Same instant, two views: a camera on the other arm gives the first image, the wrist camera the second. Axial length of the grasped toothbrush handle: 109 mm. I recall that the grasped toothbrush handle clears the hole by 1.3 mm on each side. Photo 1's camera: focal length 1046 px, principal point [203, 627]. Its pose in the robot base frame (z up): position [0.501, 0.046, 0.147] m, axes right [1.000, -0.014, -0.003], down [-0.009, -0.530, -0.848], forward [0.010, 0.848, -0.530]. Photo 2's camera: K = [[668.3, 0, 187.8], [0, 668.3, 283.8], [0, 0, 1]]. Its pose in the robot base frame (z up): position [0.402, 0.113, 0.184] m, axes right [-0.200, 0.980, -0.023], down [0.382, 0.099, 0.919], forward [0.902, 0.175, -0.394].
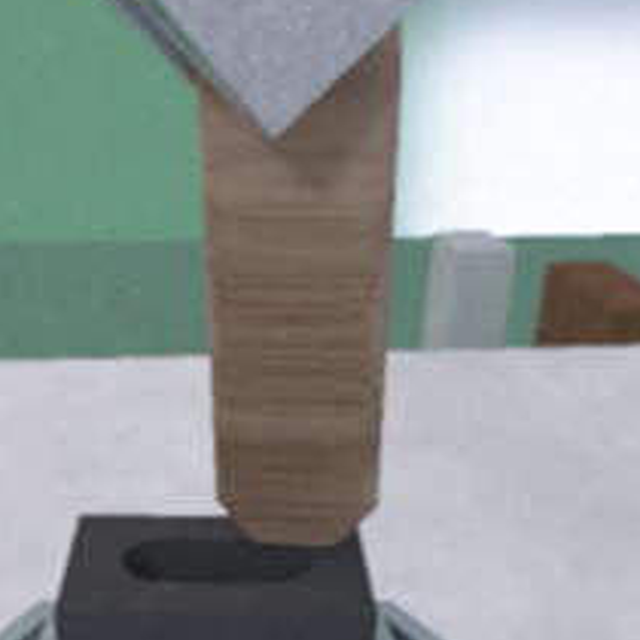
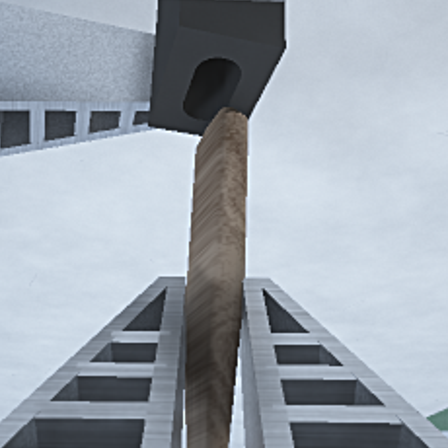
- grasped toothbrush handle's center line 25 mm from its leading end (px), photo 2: [217, 225]
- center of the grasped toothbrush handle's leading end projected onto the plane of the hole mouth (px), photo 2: [222, 119]
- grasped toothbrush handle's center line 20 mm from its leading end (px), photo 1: [296, 342]

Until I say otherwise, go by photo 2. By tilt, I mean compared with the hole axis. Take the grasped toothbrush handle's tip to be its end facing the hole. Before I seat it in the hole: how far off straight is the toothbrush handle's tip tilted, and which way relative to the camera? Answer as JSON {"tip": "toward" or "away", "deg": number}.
{"tip": "away", "deg": 3}

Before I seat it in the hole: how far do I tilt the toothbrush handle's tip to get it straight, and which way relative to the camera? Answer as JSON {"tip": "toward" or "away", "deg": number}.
{"tip": "toward", "deg": 3}

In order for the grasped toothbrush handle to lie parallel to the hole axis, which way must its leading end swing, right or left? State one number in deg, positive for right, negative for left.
-1

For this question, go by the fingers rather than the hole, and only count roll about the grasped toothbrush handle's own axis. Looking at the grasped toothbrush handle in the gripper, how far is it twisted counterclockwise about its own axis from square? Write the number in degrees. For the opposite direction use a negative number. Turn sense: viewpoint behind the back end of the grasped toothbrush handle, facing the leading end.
-26
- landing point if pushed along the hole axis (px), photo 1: [295, 538]

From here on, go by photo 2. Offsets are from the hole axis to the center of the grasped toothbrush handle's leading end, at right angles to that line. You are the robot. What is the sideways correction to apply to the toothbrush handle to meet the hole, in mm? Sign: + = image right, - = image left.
-2.4 mm

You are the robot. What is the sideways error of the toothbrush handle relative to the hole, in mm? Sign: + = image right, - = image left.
+2.4 mm
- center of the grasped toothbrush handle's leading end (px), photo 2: [222, 121]
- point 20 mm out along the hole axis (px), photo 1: [217, 361]
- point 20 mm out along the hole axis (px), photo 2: [208, 178]
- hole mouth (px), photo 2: [211, 91]

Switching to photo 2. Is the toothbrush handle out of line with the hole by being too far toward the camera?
No

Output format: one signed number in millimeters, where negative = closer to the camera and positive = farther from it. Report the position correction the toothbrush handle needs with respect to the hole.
-8.9
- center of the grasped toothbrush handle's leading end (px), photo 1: [295, 534]
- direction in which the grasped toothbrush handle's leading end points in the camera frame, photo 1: [0.05, 0.82, 0.57]
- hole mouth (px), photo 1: [216, 560]

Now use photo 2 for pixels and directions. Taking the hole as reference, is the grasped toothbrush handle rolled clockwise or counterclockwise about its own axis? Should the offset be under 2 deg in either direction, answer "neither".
clockwise

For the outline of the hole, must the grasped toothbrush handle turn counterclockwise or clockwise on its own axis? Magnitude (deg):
11 deg counterclockwise
